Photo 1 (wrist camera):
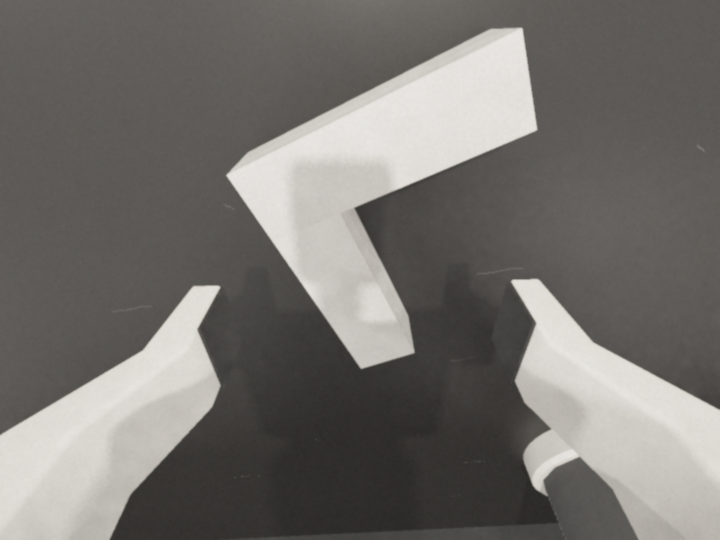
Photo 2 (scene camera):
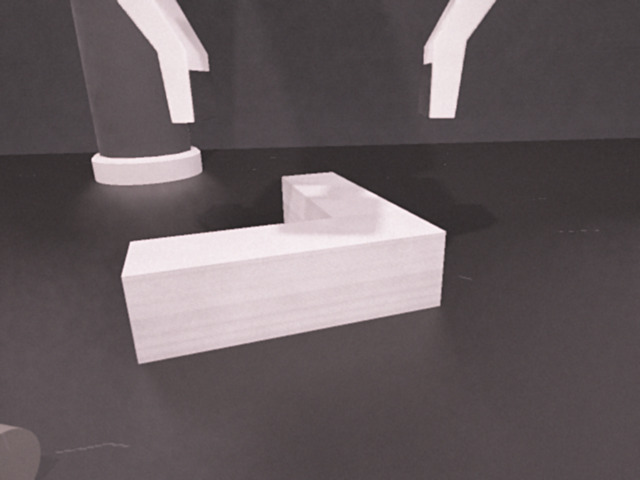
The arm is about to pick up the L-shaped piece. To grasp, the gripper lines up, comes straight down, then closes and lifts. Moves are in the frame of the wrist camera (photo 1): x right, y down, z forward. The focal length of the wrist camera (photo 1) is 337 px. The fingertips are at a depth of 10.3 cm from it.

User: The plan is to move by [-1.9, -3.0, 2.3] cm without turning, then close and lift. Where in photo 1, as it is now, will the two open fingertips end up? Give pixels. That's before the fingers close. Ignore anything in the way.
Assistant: [205, 228] and [421, 223]

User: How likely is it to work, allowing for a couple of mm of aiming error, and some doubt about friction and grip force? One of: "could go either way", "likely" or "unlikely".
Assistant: could go either way

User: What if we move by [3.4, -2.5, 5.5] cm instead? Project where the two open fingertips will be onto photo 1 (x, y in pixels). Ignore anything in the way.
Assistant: [349, 247] and [522, 243]

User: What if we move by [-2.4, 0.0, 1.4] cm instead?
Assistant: [178, 310] and [411, 306]
